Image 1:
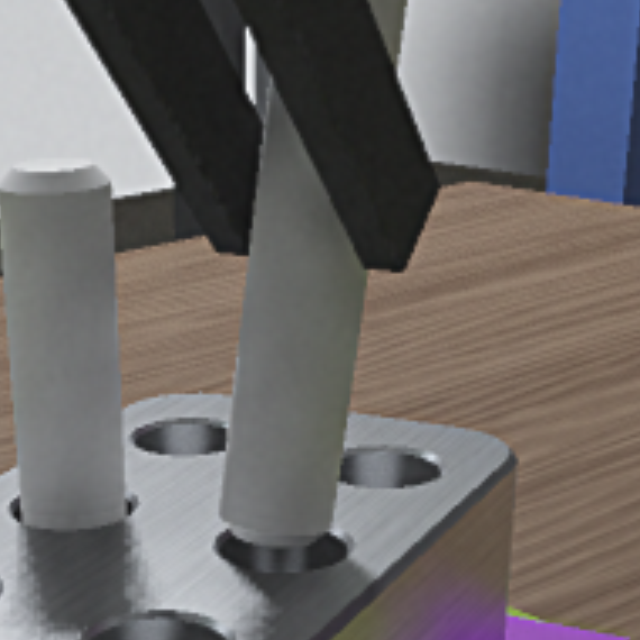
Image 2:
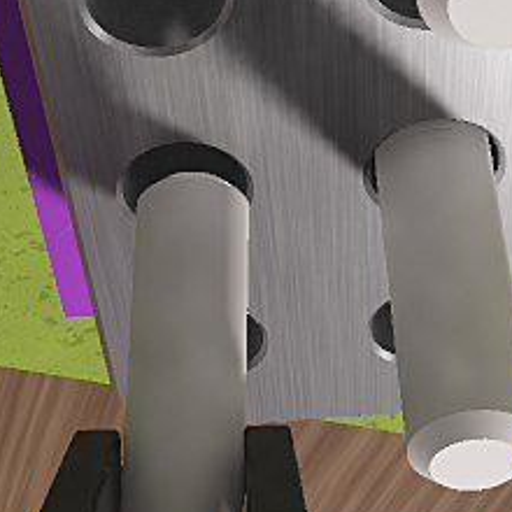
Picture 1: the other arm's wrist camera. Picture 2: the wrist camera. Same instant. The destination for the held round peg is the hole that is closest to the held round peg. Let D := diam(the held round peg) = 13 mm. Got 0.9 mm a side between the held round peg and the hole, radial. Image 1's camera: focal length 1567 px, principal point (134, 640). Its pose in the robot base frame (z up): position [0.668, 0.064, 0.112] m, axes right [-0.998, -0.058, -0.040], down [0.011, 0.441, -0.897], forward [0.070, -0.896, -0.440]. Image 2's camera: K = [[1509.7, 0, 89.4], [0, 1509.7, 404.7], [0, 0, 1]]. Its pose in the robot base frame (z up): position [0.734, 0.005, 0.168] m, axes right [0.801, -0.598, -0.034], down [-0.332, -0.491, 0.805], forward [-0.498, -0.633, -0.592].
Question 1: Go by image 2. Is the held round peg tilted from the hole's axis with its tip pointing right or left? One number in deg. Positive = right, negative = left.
2
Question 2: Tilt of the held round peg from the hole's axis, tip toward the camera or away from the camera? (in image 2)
toward
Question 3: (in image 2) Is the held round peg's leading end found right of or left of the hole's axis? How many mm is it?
1.0 mm right
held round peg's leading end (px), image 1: (272, 536)
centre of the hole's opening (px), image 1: (283, 544)
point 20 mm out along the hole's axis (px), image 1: (283, 373)
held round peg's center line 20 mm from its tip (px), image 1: (295, 361)
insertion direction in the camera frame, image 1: [0.04, 0.90, 0.44]
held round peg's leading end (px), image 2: (193, 193)
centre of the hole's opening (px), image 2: (184, 192)
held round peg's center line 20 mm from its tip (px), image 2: (187, 345)
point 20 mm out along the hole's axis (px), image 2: (185, 324)
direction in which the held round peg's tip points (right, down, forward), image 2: [0.06, -0.90, 0.44]
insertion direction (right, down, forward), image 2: [0.03, -0.81, 0.59]
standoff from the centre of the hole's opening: 1.0 mm
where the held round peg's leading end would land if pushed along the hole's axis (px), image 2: (193, 187)
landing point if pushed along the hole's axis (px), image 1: (272, 544)
